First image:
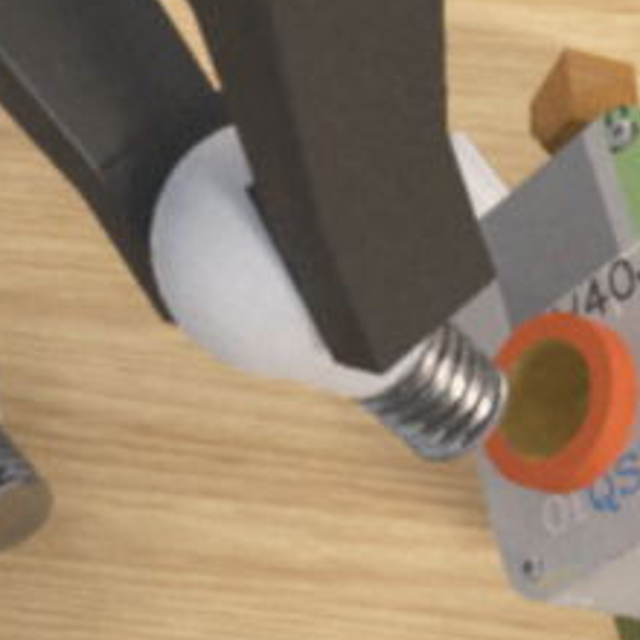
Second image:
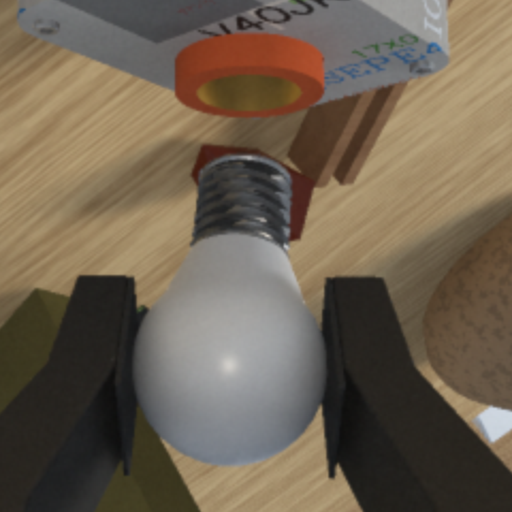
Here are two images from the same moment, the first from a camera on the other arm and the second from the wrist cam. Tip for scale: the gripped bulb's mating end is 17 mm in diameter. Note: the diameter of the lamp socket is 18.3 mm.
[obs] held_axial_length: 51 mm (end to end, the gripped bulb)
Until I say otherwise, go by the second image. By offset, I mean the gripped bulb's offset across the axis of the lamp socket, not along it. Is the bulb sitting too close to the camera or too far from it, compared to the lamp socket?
Too far
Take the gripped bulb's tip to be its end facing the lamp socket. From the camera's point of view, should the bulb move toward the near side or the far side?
Toward the near side.
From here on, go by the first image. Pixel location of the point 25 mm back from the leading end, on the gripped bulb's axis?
[342, 306]
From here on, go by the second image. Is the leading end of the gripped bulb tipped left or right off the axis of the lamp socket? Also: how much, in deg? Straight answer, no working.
right, 4 degrees
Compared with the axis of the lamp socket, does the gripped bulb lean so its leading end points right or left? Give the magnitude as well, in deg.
right, 4 degrees
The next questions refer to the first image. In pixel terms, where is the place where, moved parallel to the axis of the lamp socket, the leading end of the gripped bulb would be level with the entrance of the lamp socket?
[530, 435]
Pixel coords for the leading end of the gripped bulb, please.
[463, 415]
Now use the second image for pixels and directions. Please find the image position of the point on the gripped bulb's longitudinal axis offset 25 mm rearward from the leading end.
[234, 303]
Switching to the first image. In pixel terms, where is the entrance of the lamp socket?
[543, 399]
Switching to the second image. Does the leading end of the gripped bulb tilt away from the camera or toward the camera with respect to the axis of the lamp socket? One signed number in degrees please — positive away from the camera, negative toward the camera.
21
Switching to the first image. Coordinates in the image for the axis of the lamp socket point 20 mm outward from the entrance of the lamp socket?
[445, 367]
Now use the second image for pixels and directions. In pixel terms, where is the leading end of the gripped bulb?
[245, 179]
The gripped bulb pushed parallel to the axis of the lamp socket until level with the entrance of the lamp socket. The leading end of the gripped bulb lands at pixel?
[245, 104]
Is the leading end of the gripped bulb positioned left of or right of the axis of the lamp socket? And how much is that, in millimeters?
left, 0.6 mm
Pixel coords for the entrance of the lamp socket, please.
[249, 93]
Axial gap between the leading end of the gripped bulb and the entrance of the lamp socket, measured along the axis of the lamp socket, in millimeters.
14.0 mm
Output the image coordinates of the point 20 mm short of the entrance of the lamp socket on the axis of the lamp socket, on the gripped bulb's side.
[249, 204]
